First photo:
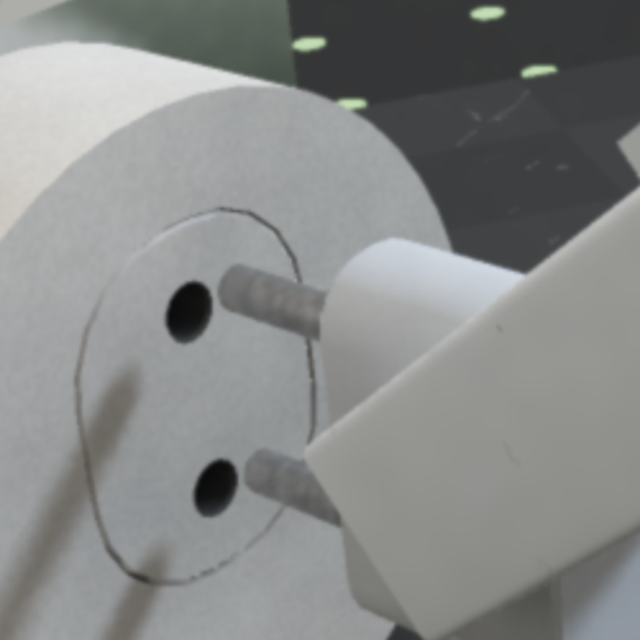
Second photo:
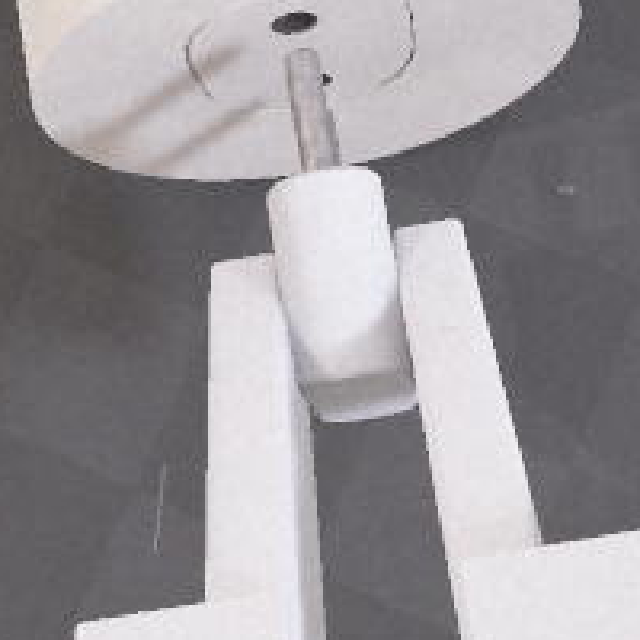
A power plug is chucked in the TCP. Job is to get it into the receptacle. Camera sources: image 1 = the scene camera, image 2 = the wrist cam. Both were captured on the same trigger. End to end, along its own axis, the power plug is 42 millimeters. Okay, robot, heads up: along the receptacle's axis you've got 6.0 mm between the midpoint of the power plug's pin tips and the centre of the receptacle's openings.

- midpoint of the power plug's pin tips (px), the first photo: [244, 379]
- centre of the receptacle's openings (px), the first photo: [202, 402]
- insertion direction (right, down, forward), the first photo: [-0.72, -0.30, 0.63]
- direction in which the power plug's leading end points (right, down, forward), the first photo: [-0.72, -0.30, 0.63]
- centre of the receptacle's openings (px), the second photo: [303, 54]
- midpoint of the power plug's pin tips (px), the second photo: [309, 85]
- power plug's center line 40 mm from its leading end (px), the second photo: [361, 387]
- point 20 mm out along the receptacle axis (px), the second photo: [327, 199]
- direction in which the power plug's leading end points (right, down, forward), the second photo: [-0.16, -0.98, 0.12]
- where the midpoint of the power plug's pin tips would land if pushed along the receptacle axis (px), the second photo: [301, 41]
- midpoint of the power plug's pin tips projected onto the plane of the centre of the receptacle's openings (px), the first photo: [199, 363]
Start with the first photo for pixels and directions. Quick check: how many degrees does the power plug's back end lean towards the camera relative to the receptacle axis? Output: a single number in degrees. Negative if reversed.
0
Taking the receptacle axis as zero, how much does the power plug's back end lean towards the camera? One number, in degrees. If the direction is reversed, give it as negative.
0
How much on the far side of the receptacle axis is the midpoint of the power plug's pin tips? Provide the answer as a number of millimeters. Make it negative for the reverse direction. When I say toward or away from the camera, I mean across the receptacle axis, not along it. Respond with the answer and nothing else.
-2.3
